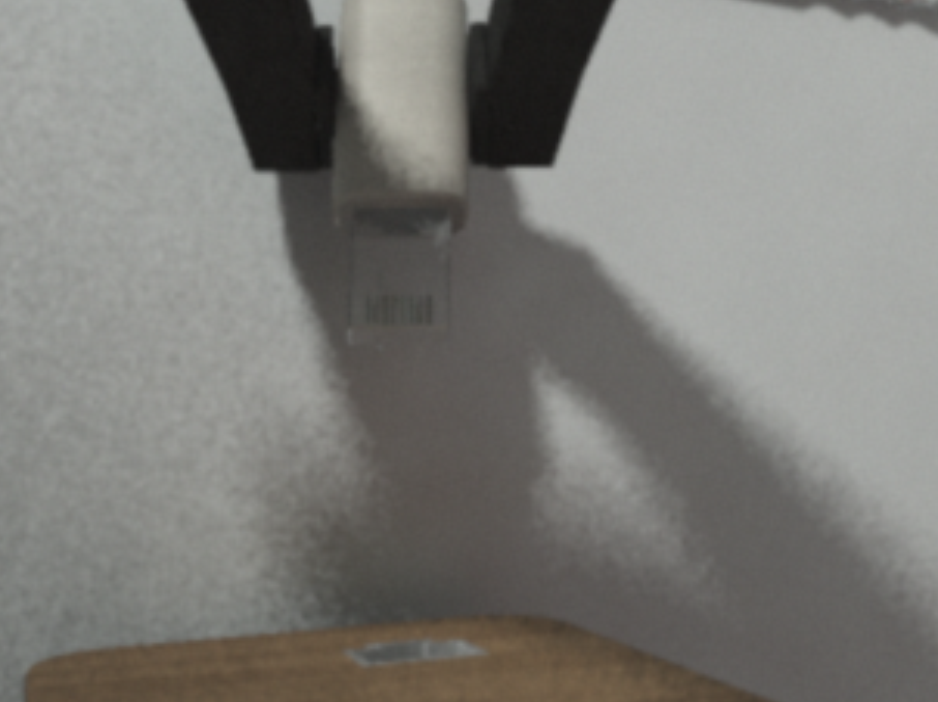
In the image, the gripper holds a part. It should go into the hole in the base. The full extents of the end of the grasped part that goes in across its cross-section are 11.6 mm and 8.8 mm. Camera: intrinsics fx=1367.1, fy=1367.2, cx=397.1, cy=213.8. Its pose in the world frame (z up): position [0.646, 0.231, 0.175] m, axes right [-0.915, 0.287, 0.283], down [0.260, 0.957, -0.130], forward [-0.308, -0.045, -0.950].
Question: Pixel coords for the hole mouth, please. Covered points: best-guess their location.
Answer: (414, 652)
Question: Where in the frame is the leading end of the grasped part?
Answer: (398, 337)
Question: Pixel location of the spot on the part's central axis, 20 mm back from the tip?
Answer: (401, 179)
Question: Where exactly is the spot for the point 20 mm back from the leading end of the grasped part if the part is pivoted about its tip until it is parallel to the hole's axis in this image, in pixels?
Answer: (392, 166)
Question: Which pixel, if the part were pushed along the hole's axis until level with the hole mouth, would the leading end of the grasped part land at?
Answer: (409, 645)
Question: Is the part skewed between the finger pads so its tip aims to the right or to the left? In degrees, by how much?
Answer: 2° left
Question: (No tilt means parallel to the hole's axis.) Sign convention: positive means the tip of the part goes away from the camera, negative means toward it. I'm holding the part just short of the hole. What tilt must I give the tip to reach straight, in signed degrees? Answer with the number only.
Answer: 16
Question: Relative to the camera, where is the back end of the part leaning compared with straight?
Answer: Away from the camera
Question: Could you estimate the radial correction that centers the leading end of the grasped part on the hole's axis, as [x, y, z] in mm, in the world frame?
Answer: [0.8, -0.2, 4.4]
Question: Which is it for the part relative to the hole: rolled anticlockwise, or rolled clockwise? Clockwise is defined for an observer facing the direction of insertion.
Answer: Clockwise
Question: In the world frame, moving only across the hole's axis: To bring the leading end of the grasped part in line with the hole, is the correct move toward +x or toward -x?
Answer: +x
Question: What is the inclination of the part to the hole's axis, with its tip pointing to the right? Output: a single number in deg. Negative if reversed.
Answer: -3
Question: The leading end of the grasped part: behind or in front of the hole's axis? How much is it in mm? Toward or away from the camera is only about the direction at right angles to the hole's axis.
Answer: 4.5 mm behind
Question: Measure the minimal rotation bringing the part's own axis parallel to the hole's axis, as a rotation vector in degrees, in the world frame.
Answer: [-14, 4, 7]
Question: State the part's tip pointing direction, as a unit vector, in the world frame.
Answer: [0.37, 0.89, 0.25]
